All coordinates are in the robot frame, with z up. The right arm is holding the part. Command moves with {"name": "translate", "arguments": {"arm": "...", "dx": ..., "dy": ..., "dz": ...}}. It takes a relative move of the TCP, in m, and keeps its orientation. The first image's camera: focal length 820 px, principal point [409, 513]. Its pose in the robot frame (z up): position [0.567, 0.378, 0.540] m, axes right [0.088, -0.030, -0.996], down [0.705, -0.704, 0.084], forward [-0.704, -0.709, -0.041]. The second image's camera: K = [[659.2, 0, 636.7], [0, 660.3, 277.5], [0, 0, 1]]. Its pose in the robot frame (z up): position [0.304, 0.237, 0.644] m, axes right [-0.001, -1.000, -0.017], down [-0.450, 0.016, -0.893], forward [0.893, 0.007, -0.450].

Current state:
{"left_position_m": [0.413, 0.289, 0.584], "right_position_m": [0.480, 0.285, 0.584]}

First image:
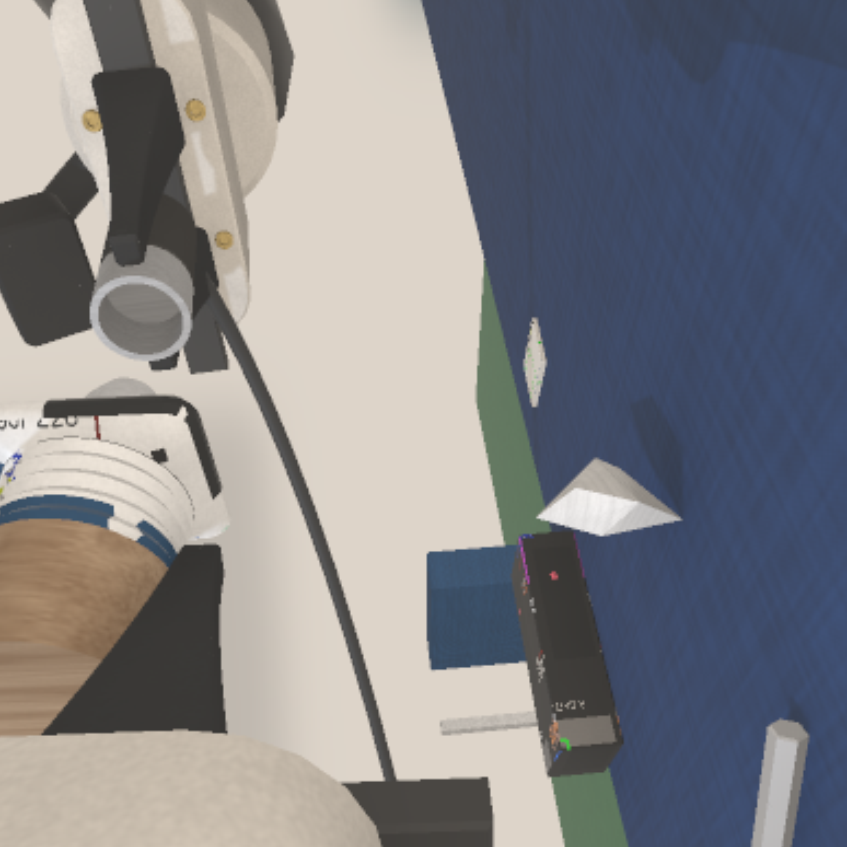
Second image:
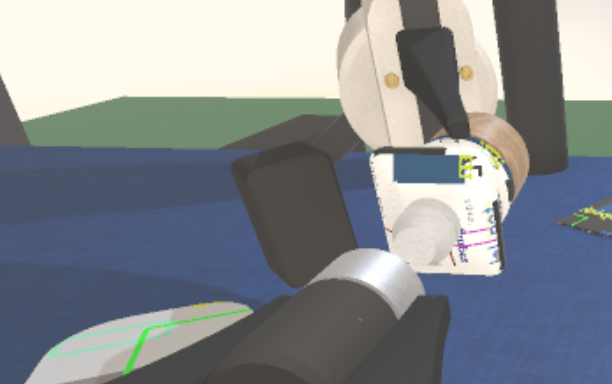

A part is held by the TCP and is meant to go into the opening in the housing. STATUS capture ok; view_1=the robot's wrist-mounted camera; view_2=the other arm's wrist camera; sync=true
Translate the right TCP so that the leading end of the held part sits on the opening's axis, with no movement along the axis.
{"name": "translate", "arguments": {"arm": "right", "dx": 0.000, "dy": -0.001, "dz": 0.001}}
